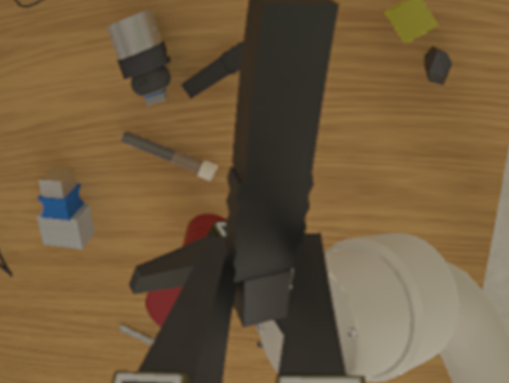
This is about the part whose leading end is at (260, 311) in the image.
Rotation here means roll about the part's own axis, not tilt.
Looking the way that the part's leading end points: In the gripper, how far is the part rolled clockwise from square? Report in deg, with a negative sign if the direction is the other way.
-30
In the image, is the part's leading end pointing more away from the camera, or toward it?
away
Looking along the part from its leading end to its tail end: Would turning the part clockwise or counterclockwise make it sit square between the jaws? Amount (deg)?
counterclockwise, 30 degrees
